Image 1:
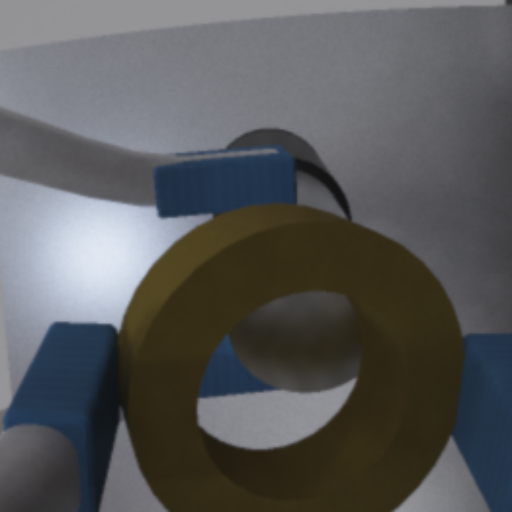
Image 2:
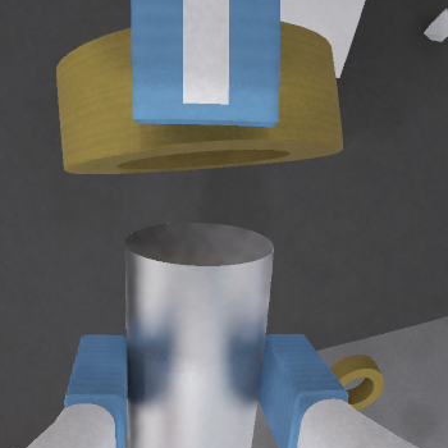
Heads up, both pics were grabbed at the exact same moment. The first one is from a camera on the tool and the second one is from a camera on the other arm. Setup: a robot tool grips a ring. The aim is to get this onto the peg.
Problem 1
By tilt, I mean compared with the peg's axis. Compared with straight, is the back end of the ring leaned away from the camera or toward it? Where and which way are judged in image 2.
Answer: Away from the camera

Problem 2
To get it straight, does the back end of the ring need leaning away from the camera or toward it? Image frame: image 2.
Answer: Toward the camera

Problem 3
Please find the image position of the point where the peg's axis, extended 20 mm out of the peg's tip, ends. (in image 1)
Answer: x=327, y=376

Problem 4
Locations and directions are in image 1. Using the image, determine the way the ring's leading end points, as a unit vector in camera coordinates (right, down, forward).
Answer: [-0.20, -0.23, 0.95]

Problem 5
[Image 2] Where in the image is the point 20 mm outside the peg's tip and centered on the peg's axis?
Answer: x=201, y=123

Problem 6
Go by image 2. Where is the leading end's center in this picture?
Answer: x=203, y=159

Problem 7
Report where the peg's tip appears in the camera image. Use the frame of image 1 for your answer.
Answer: x=310, y=317

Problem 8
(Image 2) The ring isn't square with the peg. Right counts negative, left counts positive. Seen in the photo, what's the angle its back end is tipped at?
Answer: 6°

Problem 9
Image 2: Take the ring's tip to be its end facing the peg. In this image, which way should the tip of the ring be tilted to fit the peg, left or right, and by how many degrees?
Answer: Left, 6 degrees

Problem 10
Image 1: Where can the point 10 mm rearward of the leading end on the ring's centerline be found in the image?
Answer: x=295, y=386

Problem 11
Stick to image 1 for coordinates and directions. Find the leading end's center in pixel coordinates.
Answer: x=271, y=359

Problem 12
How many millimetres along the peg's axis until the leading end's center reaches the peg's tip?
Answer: 14.9 mm

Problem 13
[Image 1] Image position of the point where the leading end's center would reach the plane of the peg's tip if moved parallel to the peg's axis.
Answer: x=265, y=318

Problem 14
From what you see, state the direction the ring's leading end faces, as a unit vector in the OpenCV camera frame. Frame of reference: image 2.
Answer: [0.09, 0.98, 0.18]

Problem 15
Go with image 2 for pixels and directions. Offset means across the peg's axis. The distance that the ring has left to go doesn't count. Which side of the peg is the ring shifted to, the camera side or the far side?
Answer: The camera side, 6.8 mm.

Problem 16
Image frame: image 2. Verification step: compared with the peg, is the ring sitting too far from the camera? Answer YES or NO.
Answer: NO

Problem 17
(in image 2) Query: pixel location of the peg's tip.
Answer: x=199, y=241

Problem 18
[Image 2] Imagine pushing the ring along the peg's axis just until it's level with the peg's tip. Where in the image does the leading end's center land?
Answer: x=201, y=253

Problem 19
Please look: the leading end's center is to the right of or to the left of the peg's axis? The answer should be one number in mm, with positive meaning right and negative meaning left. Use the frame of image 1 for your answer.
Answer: -6.6
